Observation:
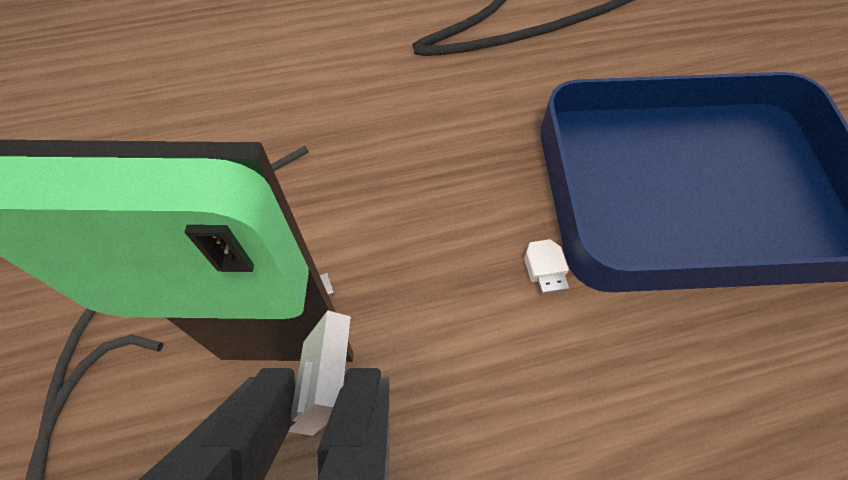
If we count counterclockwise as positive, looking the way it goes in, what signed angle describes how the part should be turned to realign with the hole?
29°
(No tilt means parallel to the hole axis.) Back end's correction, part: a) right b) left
a
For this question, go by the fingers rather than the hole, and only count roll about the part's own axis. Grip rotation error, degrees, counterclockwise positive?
-29°
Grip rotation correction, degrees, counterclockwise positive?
+29°
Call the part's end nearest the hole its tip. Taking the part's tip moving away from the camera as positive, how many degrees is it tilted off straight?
10°
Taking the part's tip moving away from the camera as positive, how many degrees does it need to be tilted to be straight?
-10°
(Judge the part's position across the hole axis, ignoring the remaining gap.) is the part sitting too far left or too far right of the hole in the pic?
too far right
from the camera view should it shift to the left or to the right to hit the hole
to the left
